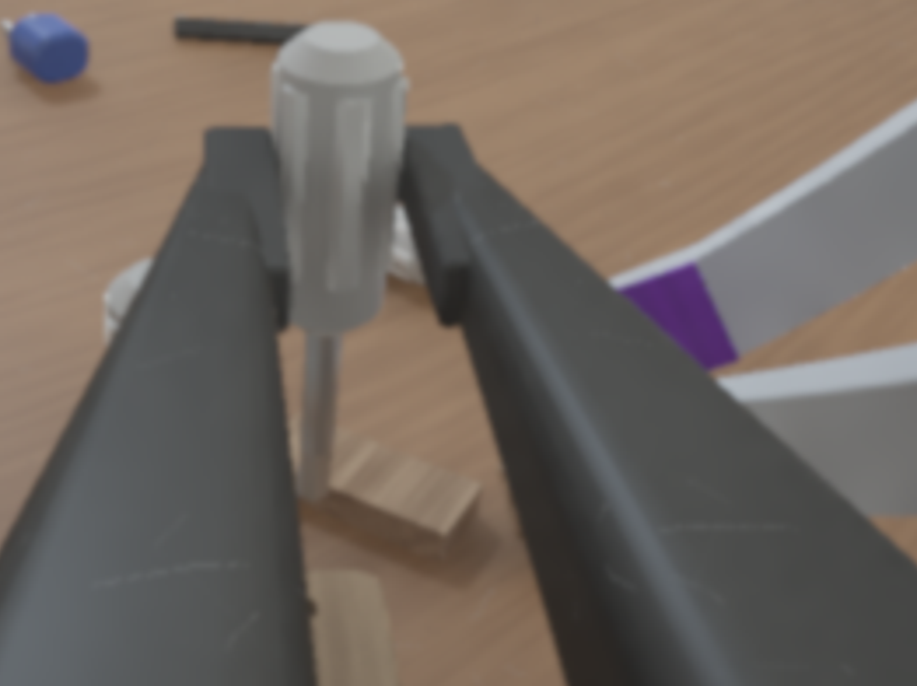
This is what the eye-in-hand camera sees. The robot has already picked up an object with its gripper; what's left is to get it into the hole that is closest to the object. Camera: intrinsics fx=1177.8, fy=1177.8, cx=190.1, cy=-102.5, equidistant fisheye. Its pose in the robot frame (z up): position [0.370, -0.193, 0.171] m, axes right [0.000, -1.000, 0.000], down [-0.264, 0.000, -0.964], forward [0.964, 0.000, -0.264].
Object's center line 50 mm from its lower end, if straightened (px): (332, 217)

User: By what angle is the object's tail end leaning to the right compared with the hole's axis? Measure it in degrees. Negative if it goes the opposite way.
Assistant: 0
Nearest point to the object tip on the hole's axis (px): (312, 491)

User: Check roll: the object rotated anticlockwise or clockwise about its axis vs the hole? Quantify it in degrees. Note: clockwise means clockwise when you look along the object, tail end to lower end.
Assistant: Unclear from this view: probably between 30 degrees clockwise and 6 degrees anticlockwise. I'd look again from closer, or from another side.
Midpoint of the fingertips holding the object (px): (332, 154)

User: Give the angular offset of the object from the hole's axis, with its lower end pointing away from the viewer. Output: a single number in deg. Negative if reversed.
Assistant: 0
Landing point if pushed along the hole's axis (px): (302, 607)
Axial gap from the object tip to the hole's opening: 0.0286 m

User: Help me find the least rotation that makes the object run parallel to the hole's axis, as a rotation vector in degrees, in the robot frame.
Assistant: [0, 0, 0]

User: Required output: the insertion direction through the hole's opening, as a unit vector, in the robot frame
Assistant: [0.00, 0.00, -1.00]
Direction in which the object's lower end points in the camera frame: [0.00, 0.96, 0.27]

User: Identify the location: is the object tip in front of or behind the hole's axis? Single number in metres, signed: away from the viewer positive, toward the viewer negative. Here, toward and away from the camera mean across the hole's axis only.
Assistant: 0.0001

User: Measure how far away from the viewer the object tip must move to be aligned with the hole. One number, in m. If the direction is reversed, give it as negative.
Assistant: -0.0001
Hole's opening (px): (302, 608)
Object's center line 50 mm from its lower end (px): (331, 218)
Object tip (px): (312, 491)
